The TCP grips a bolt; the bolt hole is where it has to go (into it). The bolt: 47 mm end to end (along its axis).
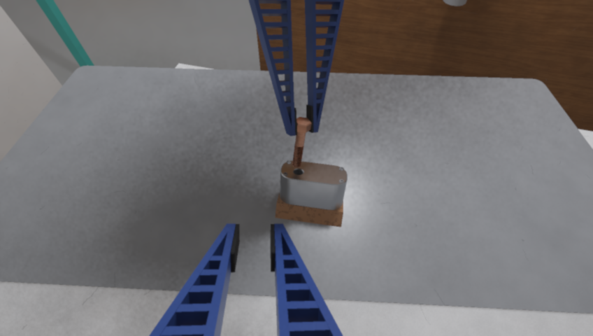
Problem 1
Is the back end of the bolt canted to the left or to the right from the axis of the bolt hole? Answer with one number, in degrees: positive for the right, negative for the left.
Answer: 3
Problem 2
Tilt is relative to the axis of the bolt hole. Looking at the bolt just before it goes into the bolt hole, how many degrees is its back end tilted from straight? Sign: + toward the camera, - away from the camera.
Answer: +6°
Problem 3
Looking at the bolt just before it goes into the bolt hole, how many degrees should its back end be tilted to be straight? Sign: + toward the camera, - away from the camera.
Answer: -6°
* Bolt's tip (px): [296, 165]
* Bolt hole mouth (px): [298, 171]
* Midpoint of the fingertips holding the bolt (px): [302, 132]
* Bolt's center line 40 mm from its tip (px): [301, 127]
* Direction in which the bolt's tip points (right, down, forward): [-0.10, 0.76, 0.65]
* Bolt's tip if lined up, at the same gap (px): [298, 165]
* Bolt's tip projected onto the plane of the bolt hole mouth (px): [296, 170]
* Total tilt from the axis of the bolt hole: 7 deg
